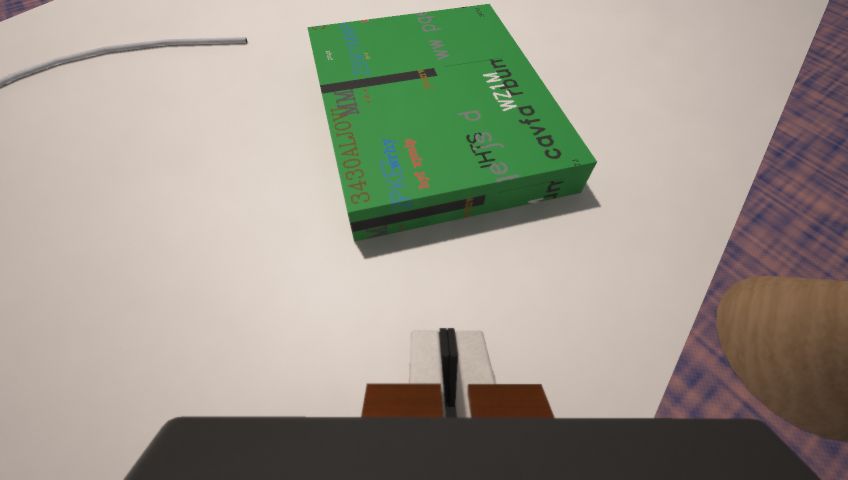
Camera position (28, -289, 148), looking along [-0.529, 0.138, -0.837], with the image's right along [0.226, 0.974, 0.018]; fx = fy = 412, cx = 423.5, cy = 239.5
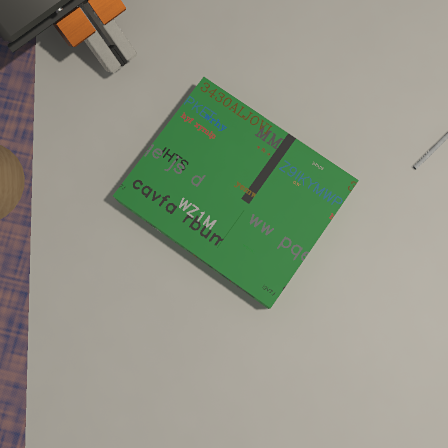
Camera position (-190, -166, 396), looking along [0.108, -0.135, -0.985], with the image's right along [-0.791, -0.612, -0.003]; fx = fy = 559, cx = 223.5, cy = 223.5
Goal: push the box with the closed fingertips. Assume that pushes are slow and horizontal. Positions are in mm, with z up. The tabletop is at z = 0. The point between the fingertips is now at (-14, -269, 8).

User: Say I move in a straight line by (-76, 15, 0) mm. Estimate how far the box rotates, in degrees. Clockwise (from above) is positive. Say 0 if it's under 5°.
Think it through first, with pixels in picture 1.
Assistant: The push goes from (445, 352) to (435, 181).
In picture 1, it goes mostly up.
The center of mass is at (432, 103).
The push's line passes through the center of mass.
Pushing up, through the center of mass, slides it with almost no turn.
Answer: 0
